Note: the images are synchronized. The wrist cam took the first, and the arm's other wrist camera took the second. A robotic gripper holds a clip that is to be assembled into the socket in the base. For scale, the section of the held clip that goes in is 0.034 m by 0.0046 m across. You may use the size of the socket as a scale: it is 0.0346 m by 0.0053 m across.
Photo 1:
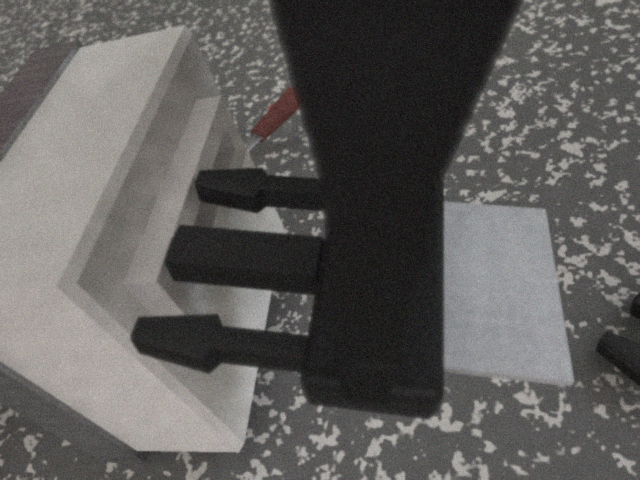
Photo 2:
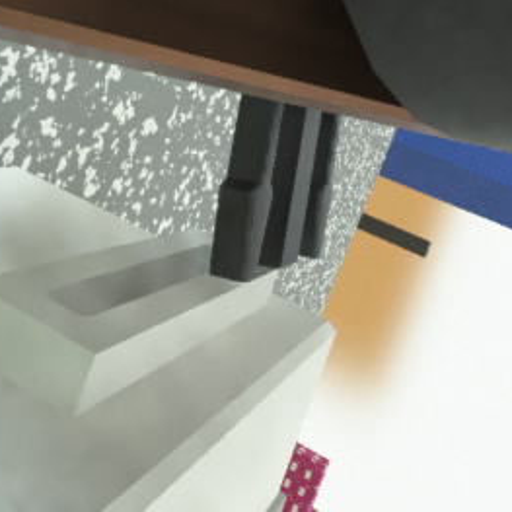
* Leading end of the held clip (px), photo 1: (173, 252)
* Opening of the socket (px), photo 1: (210, 202)
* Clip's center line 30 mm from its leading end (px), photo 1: (381, 271)
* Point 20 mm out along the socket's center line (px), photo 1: (320, 189)
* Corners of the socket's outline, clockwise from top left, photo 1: (225, 127), (235, 147), (193, 293), (177, 274)
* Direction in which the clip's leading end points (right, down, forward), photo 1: [-0.99, -0.08, 0.13]
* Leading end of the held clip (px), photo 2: (272, 264)
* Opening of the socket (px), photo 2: (160, 272)
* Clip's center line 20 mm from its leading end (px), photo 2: (297, 113)
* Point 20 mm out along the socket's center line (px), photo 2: (222, 104)
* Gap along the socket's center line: 1 mm
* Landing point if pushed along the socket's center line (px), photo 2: (268, 274)
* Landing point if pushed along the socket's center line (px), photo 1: (164, 253)
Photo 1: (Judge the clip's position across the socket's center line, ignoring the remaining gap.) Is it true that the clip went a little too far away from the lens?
No
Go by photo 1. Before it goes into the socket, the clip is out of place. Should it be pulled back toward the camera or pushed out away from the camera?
Pushed out
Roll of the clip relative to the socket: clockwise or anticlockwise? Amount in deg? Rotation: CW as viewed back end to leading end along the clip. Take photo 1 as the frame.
0°
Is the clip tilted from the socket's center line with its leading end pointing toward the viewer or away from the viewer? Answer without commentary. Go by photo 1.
Toward
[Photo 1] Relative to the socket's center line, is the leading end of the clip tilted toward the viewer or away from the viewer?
Toward
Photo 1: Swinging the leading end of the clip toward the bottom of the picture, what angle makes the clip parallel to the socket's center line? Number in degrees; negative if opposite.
11
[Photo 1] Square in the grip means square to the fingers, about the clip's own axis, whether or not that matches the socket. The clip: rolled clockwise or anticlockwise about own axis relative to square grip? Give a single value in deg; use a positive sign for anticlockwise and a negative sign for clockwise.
30
